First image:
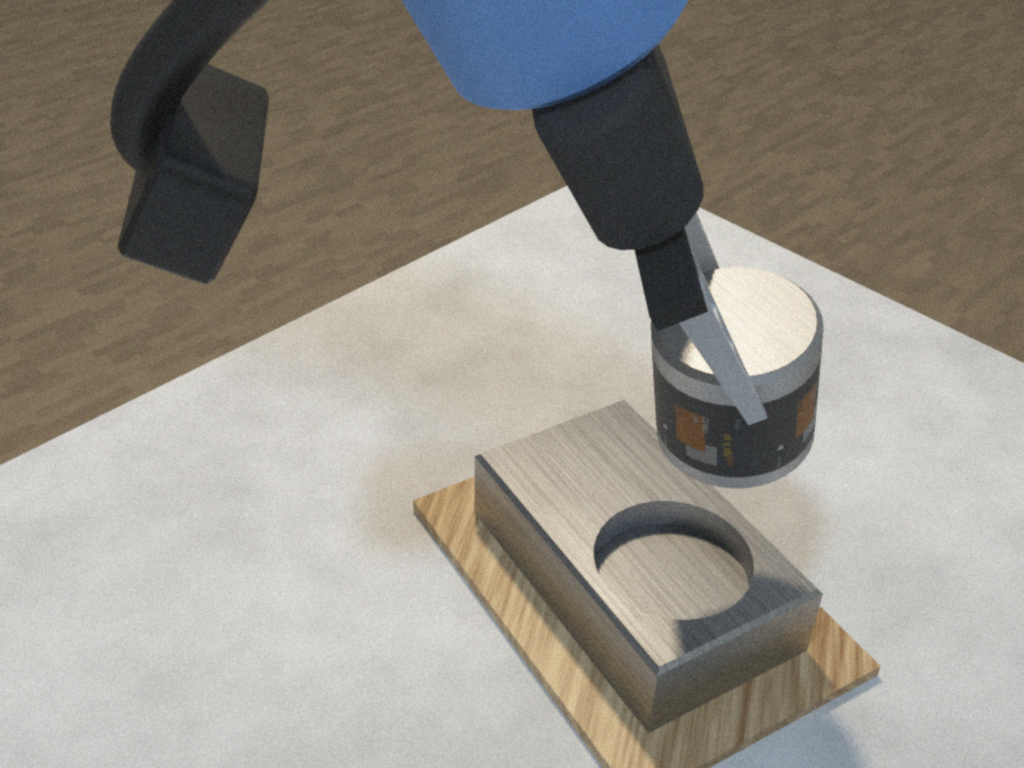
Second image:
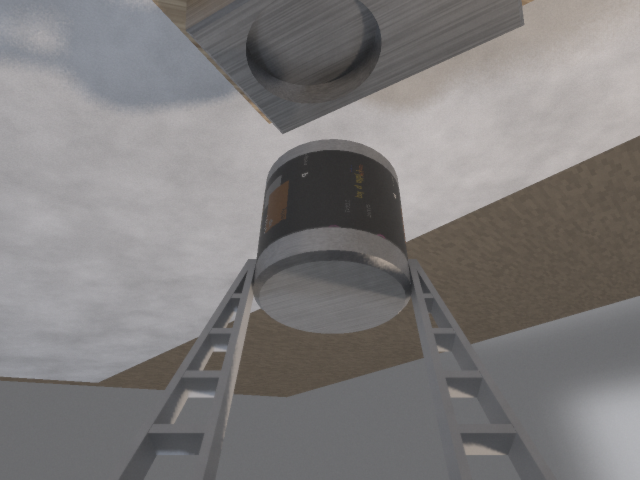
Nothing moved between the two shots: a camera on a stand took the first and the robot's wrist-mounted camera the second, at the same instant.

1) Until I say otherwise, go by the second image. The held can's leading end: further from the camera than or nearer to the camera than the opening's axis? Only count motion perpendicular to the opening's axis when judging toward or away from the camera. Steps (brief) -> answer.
The second image: leading end at (332, 186), opening at (314, 53)
The first image: leading end at (734, 431), opening at (673, 557)
Let g be the gap along the axis, d the offset away from the second image's camera, and s the offset to the right in the second image
s ≈ -0.8 mm
In the second image it looks 45.6 mm out along the axis: 0.64 g + 0.77 d = 45.6
In the first image it looks 12.6 mm across the axis (right is positive): 0.93 d - 0.37 s = 12.6
Solving: g = 55.3 mm, d = 13.2 mm
Answer: Further
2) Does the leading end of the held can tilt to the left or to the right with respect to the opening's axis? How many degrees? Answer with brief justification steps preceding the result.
Leading end at (332, 186)
30 mm back along its center line: (332, 253)
If it were straight, that would be at (343, 259)
The difference has a component of 9.6 px to the left
At about 3.02 px/mm, that's 9.6 / 3.02 = 3.2 mm
Its back end leans asin(3.2 / 30) = 6° that way, so its leading end points to the right
Answer: 6 degrees right
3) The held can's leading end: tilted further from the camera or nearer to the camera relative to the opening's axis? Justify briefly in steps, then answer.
Leading end at (332, 186)
30 mm back along its center line: (332, 253)
If it were straight, that would be at (343, 259)
The difference has a component of 6.6 px nearer to the camera
At about 1.31 px/mm, that's 6.6 / 1.31 = 5.0 mm
Its back end leans asin(5.0 / 30) = 10° that way, so its leading end points further from the camera
Answer: Further
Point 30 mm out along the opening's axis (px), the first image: (683, 493)
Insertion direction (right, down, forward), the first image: [-0.02, 0.78, 0.62]
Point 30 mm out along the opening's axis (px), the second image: (322, 108)
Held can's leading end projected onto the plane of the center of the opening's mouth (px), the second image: (316, 79)
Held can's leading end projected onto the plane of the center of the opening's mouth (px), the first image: (711, 554)
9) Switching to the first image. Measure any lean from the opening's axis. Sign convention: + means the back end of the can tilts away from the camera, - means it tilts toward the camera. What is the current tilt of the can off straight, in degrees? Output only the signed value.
-9
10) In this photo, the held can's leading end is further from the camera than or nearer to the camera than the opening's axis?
Further
